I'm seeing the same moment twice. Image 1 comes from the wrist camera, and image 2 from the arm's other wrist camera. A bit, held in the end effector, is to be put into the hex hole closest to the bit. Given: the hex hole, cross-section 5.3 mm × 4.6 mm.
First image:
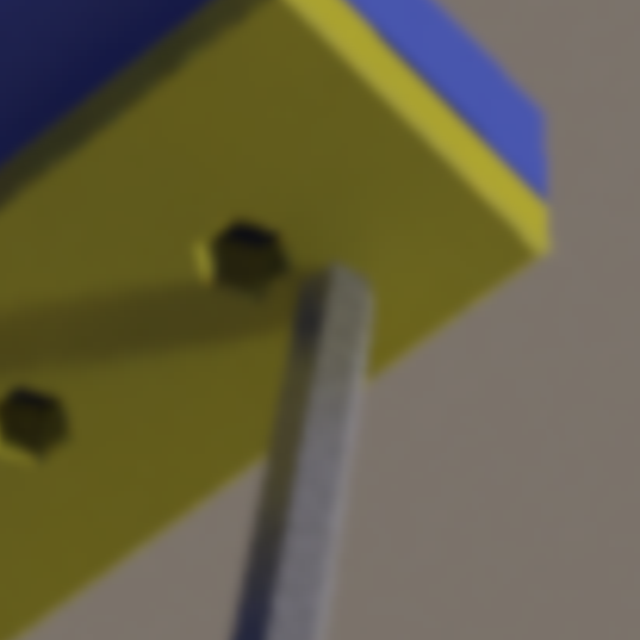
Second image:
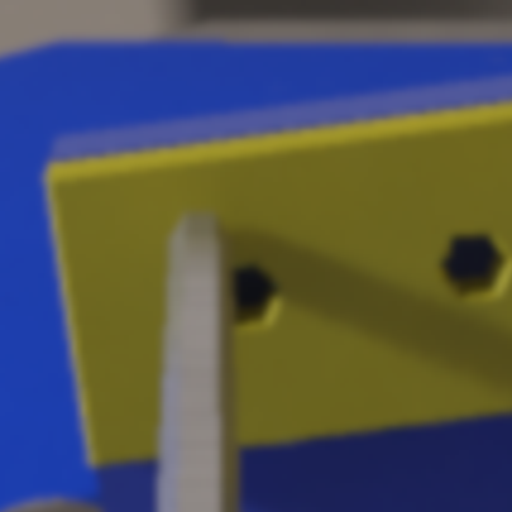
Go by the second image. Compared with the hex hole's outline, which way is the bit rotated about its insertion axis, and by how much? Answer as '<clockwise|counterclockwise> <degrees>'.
clockwise 8

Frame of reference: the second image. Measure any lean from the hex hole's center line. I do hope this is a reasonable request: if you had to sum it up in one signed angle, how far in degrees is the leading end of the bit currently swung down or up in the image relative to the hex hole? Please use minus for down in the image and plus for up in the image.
+6°

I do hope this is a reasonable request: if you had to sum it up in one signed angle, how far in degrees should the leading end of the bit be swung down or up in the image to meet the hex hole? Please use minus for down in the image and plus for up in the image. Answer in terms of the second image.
-6°

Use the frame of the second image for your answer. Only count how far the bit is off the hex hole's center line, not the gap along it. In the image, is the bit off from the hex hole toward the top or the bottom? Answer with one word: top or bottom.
top

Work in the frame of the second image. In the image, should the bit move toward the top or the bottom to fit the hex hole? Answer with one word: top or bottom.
bottom

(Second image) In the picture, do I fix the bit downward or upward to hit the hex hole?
Fix it downward in the picture.

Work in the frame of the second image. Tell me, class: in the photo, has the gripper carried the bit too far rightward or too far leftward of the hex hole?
It has carried it too far leftward.

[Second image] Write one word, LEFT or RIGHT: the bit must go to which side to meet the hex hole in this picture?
RIGHT
